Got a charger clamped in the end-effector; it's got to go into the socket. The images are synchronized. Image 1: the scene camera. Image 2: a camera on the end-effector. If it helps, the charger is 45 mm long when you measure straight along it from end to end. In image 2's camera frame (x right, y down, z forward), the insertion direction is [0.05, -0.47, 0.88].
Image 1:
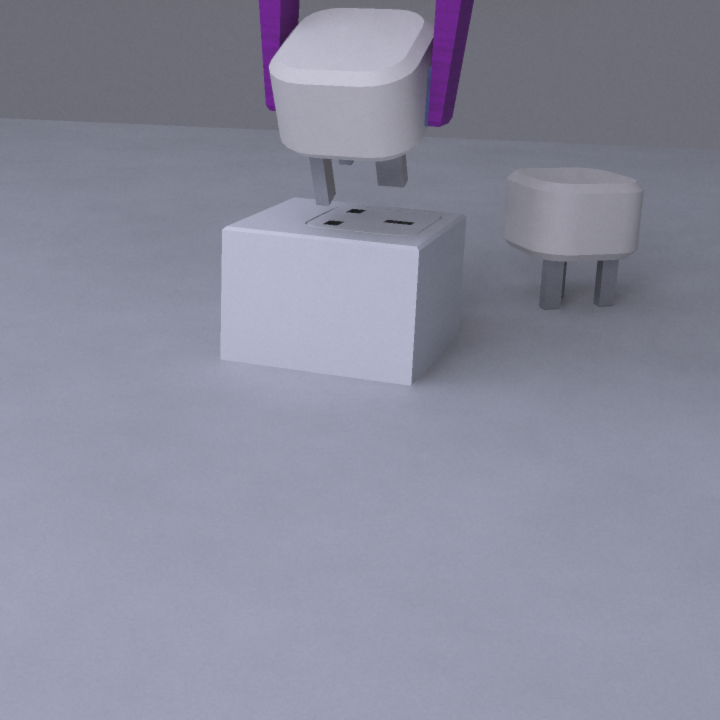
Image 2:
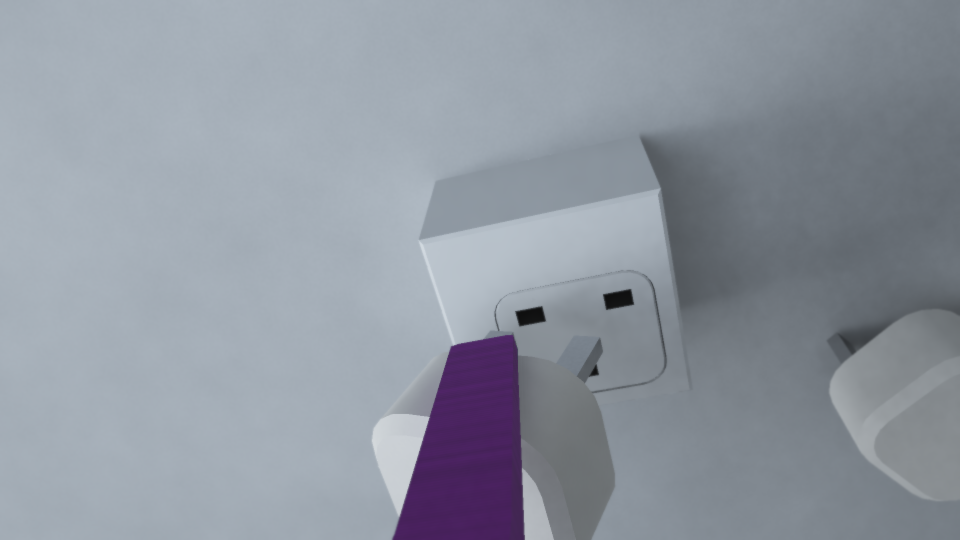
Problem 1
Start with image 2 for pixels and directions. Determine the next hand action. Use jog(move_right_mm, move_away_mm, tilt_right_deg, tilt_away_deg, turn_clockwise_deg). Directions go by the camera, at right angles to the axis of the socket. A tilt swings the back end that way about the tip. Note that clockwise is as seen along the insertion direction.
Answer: jog(7.4, -0.6, 24, -2, 0)
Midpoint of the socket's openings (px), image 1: (375, 219)
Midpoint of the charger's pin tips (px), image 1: (368, 182)
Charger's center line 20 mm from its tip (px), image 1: (361, 121)
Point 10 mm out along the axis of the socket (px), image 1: (376, 186)
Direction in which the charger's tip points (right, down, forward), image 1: [0.10, 0.77, 0.63]
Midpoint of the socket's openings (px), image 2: (581, 339)
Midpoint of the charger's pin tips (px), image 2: (553, 372)
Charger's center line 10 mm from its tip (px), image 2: (537, 398)
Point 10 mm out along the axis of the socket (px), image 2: (584, 362)
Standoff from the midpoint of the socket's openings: 12 mm
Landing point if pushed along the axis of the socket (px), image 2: (552, 343)
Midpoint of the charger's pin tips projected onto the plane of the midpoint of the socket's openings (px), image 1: (366, 223)
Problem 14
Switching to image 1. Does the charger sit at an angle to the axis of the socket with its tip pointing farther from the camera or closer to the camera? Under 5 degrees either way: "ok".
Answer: Farther
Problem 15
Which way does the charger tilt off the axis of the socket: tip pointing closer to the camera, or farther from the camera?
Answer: Farther
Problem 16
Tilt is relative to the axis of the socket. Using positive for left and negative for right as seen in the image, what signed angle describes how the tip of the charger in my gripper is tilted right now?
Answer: -8°
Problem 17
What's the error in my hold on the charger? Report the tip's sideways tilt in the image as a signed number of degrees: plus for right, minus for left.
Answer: 8°
